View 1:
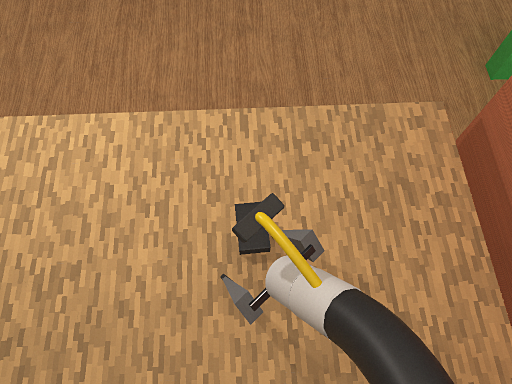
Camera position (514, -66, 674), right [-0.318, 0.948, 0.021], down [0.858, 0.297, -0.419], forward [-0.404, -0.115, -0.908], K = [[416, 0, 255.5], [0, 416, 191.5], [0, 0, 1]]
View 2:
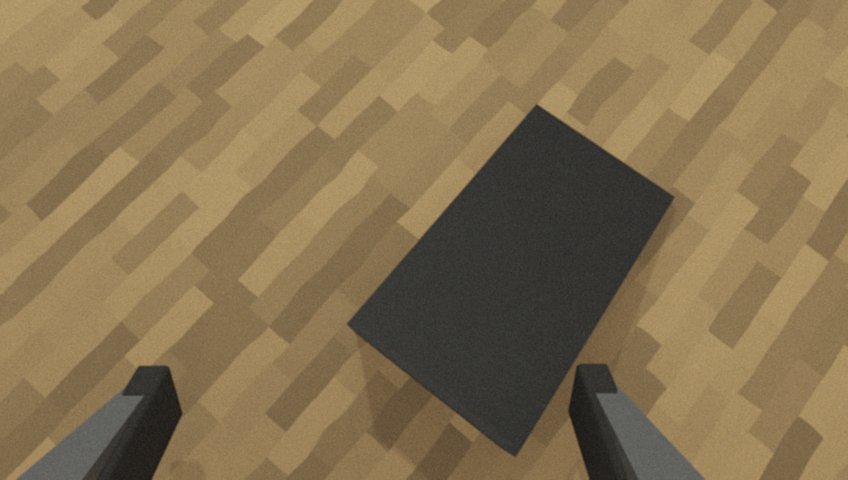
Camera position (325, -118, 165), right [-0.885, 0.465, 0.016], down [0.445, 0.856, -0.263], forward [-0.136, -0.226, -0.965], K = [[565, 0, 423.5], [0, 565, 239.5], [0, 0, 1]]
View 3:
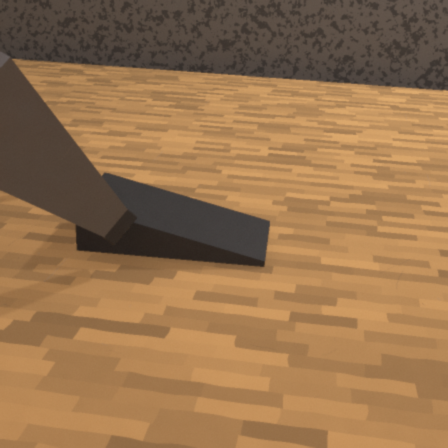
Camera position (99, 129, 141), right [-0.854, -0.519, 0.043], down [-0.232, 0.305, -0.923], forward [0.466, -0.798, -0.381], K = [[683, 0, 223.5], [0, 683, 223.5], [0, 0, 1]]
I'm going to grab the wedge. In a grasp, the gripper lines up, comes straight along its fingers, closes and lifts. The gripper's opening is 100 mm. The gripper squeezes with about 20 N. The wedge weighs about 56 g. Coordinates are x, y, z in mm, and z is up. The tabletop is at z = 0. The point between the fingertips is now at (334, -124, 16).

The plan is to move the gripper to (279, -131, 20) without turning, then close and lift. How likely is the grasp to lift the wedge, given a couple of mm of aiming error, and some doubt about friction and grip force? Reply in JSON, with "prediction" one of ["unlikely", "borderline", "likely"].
{"prediction": "unlikely"}
